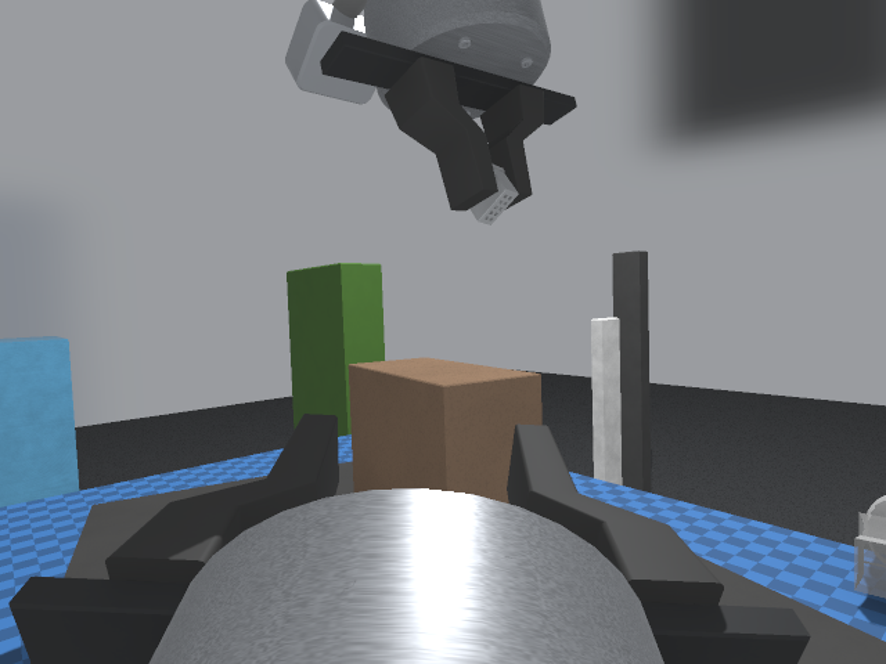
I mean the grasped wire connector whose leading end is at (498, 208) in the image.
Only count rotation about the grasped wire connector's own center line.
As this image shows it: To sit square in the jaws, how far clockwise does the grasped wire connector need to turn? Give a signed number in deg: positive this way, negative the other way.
-10

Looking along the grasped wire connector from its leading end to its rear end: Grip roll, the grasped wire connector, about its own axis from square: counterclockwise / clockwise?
Clockwise

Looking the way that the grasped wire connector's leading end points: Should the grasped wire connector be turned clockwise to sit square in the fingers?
Yes
